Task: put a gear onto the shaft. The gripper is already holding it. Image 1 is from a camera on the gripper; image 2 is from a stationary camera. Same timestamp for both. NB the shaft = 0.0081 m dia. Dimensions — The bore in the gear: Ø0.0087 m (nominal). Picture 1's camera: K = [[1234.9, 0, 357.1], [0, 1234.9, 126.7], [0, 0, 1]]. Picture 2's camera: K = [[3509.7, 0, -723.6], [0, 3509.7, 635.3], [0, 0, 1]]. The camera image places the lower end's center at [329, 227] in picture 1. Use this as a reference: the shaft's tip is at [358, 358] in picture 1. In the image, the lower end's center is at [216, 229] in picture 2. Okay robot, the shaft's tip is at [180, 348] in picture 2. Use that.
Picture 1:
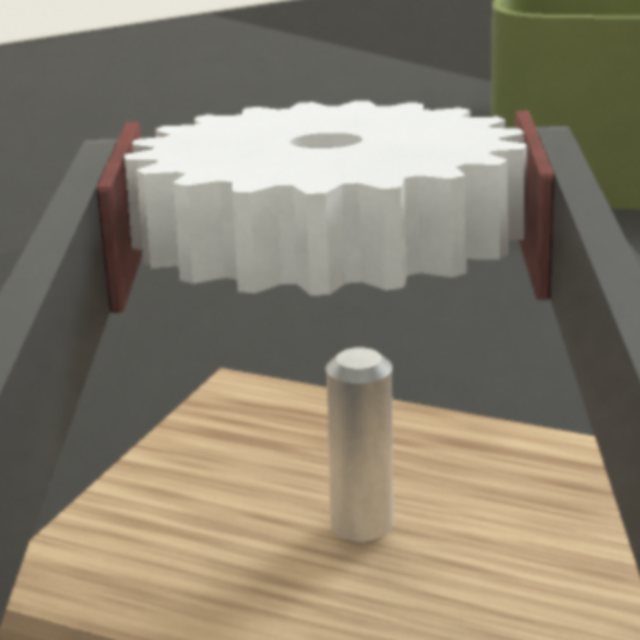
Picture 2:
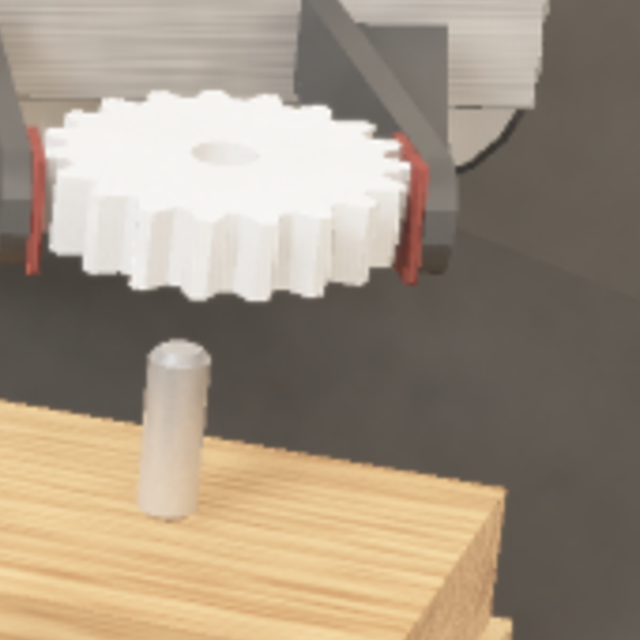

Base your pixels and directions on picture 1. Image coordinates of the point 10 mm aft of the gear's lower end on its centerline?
[326, 145]
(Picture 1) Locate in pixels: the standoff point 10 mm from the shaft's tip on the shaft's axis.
[357, 282]
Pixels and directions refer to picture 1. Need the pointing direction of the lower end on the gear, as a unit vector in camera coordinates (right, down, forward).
[0.03, 0.98, 0.21]
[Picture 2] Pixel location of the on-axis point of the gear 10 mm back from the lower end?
[224, 158]
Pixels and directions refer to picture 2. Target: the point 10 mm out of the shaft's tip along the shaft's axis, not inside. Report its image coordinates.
[186, 278]
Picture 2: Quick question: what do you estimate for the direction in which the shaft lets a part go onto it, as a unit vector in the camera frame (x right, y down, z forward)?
[0.03, 0.90, 0.43]
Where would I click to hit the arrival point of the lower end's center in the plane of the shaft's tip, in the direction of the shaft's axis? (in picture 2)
[205, 350]
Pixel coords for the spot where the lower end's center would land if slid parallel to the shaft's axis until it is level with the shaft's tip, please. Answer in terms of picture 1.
[332, 357]
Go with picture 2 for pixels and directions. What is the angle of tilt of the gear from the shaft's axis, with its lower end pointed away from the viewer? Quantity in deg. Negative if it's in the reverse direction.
+3
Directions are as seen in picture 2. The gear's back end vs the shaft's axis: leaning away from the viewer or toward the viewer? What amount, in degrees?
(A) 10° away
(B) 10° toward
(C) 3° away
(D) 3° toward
D
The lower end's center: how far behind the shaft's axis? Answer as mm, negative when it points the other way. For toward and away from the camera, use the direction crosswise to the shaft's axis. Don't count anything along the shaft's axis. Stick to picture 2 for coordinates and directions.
-0.1
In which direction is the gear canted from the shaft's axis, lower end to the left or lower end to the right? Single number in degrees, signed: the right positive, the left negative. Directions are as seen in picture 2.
-1
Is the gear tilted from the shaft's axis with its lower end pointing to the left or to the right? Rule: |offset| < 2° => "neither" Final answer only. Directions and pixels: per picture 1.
neither
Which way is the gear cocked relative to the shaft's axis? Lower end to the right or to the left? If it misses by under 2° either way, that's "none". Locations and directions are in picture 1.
none
